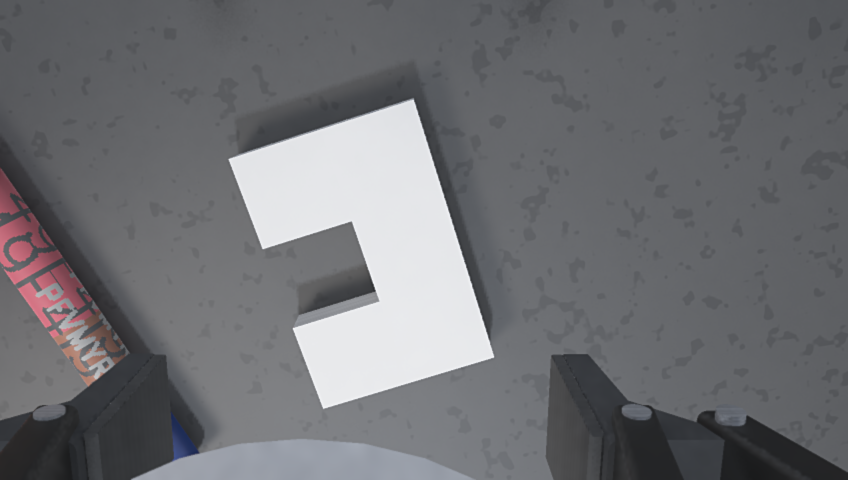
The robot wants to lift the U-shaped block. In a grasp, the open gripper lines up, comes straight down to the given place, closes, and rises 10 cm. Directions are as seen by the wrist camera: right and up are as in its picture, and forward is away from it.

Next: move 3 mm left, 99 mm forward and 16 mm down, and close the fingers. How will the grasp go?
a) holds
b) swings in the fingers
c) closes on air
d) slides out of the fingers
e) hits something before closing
d

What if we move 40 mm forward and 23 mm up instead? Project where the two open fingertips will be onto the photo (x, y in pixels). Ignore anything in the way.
(225, 283) and (521, 284)
